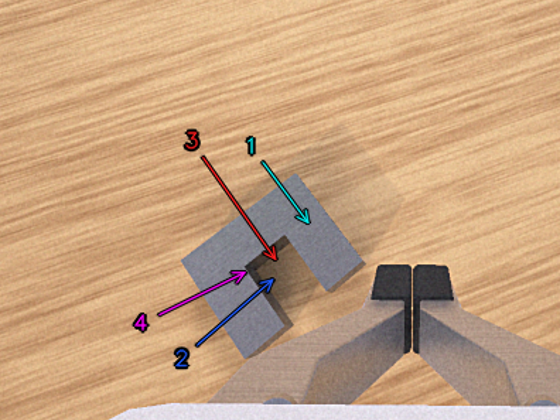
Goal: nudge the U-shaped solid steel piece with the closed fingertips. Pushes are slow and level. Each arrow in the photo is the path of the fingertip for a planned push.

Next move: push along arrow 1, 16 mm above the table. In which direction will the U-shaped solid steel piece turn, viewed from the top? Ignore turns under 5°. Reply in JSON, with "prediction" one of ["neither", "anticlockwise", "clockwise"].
{"prediction": "clockwise"}
